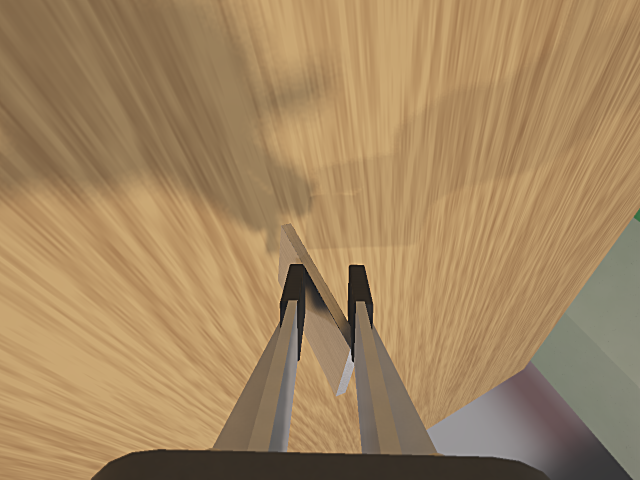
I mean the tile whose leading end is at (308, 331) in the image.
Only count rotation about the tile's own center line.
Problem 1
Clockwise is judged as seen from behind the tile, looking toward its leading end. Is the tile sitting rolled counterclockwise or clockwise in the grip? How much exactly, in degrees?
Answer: Counterclockwise, 27°

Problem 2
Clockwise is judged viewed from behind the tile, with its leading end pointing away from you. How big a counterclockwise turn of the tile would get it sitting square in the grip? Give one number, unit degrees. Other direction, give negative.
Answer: -27

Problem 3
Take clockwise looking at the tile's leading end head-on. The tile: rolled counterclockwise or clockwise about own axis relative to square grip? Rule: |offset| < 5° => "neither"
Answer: Clockwise

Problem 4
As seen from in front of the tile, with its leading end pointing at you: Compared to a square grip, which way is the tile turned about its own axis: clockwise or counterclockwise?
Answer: Clockwise
